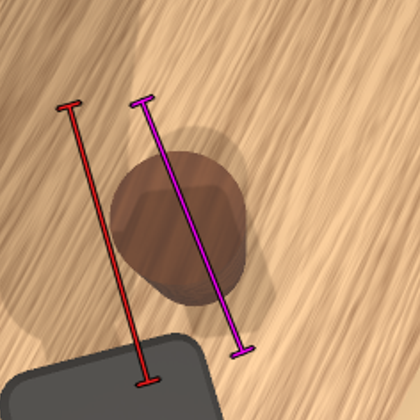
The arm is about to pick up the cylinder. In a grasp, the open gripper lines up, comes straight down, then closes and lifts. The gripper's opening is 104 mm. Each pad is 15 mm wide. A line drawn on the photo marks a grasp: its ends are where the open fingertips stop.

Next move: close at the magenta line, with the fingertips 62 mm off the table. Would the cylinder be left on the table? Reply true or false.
false
